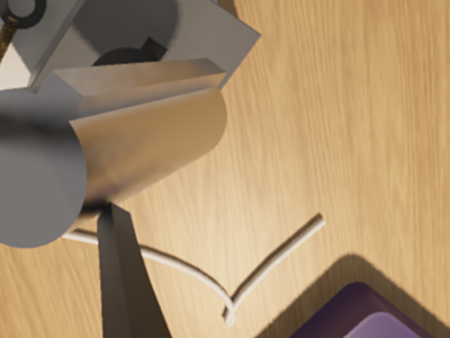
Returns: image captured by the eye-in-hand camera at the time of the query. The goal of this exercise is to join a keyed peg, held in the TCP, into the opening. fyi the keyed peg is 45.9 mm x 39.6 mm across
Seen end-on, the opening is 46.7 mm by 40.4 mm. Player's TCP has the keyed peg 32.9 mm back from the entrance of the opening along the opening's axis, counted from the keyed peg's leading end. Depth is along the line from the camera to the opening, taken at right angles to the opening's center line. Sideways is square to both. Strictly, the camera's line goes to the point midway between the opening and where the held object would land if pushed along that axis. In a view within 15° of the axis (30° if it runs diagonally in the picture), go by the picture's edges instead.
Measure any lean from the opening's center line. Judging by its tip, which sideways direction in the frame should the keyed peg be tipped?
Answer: Left

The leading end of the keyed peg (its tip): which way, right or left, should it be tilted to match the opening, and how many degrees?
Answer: Left, 20°

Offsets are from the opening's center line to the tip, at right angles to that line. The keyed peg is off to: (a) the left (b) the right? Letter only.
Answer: b

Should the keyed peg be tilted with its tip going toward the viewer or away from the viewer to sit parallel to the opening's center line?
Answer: toward

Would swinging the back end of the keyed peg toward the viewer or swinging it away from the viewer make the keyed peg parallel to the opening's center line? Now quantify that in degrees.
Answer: away, 21°

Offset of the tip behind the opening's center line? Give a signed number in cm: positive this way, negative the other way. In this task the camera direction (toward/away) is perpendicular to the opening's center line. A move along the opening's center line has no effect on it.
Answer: 1.12

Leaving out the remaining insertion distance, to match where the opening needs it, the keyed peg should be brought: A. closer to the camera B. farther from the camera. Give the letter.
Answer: A

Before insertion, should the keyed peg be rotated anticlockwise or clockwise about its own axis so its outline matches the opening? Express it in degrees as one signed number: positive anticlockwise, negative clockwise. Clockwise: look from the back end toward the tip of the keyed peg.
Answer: -1

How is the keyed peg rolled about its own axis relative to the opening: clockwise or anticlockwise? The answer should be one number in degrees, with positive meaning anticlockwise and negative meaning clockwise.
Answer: 1
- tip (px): (181, 115)
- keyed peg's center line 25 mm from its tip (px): (162, 121)
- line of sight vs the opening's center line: 15°
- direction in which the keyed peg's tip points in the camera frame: [0.44, -0.16, 0.89]
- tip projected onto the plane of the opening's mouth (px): (170, 95)
